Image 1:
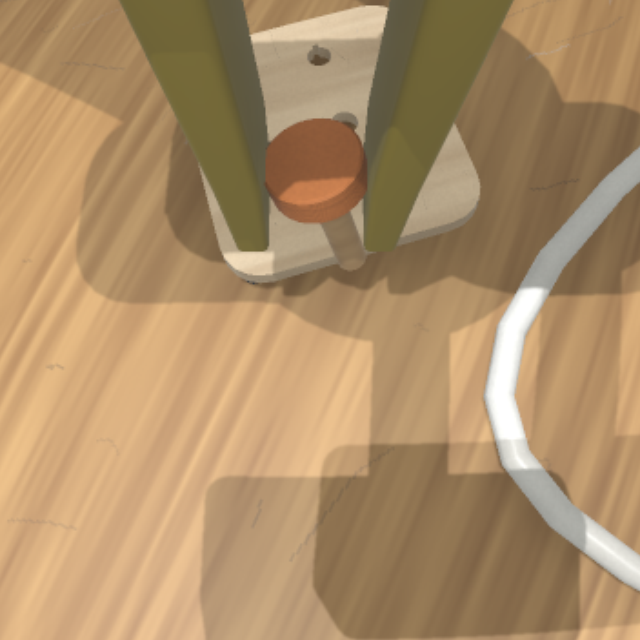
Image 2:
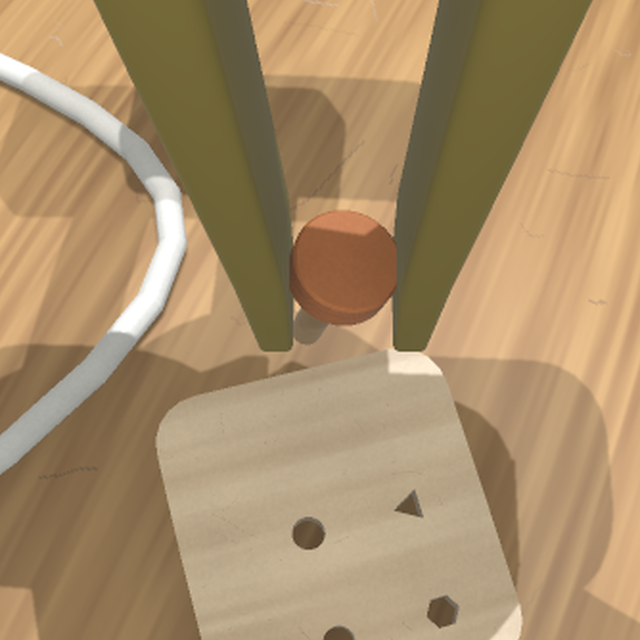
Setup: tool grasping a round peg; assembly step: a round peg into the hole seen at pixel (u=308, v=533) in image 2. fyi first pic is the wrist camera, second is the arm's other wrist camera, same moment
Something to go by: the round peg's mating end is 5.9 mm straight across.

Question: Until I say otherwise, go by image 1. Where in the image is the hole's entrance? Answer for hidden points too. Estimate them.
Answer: (344, 122)
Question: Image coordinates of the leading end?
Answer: (352, 258)
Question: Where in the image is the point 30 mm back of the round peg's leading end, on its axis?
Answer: (316, 172)
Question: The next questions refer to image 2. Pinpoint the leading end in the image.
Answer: (305, 331)
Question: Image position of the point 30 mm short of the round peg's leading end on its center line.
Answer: (342, 269)
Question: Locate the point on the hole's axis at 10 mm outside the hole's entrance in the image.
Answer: (310, 523)
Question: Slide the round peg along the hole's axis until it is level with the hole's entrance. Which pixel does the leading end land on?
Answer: (304, 345)
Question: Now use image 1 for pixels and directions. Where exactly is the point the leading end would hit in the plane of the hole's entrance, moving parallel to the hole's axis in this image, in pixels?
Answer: (353, 273)
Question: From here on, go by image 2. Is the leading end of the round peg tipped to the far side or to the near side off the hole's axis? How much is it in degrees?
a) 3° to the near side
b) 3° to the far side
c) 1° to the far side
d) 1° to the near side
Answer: b
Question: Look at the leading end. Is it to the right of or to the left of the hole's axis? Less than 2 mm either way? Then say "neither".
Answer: left
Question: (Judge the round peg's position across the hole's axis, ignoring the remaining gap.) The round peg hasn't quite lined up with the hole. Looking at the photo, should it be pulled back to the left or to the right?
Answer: It should be pulled back to the right.
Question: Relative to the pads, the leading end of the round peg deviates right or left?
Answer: left
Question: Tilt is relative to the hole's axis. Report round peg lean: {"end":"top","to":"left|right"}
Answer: {"end":"top","to":"right"}
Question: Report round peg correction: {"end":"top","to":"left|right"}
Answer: {"end":"top","to":"left"}
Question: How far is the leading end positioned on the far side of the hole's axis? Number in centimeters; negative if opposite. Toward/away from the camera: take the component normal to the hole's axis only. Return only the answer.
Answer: 3.73
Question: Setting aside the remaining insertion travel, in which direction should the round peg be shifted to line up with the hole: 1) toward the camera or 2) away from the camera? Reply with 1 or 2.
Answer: 1
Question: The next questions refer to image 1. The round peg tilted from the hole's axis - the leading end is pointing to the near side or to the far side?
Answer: near side
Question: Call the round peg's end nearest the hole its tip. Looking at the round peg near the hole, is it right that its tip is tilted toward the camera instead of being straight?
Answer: Yes
